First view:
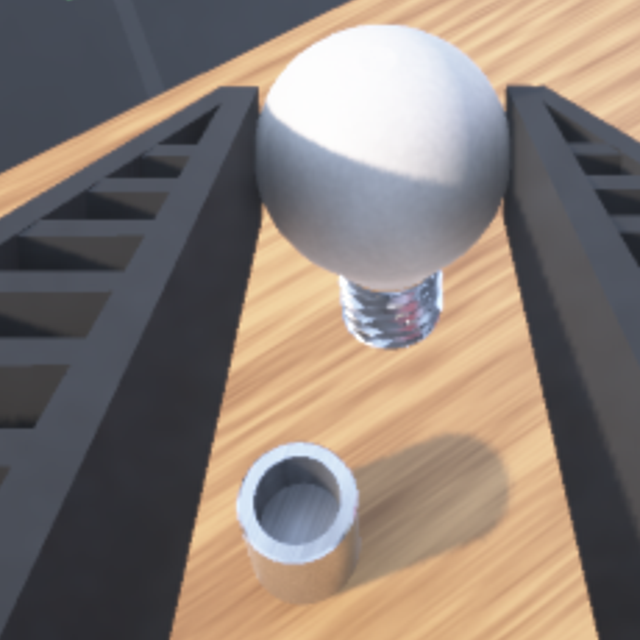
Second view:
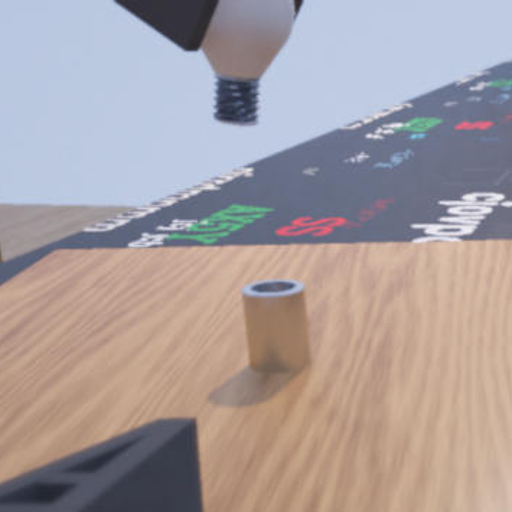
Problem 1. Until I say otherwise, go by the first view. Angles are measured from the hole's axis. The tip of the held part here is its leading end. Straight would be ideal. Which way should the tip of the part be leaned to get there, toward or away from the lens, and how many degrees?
Away from the lens, 9°
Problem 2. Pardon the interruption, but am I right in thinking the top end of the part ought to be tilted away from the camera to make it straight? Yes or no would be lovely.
No
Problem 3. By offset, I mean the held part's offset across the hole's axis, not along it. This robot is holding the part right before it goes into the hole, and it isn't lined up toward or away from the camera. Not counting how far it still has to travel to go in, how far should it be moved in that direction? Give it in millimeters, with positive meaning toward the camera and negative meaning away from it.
+4.9 mm
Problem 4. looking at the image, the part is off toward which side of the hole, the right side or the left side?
the right side
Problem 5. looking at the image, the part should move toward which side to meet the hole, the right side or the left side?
the left side
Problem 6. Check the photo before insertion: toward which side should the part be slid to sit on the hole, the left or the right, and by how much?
The left, 14.3 mm
